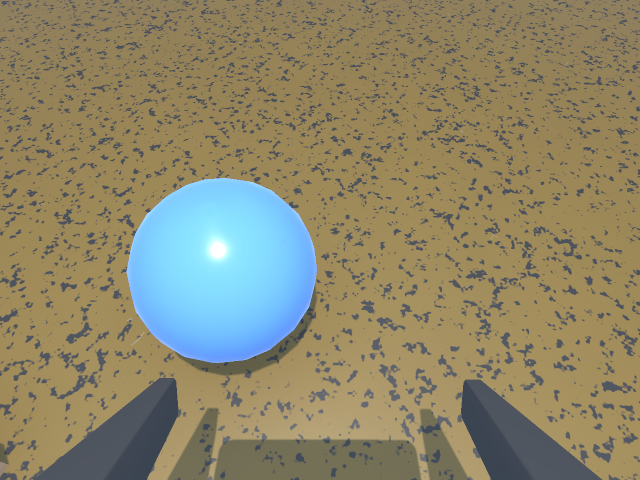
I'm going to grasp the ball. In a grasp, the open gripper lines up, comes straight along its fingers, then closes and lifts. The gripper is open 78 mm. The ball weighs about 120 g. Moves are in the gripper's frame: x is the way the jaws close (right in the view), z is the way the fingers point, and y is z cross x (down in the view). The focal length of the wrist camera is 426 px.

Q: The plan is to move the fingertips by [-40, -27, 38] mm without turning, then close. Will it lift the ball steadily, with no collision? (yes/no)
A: no

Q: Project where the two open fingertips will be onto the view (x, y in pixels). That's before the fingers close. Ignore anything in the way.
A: [93, 262] and [318, 263]

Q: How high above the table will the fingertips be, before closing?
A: 60 mm

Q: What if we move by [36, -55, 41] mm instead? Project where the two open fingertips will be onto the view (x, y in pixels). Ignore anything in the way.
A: [310, 181] and [540, 182]
